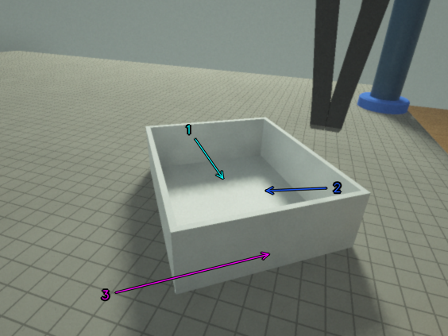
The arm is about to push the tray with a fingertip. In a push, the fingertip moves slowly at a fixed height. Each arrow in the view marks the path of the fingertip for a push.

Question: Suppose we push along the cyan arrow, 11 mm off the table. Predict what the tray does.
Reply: It slides along with almost no turn.
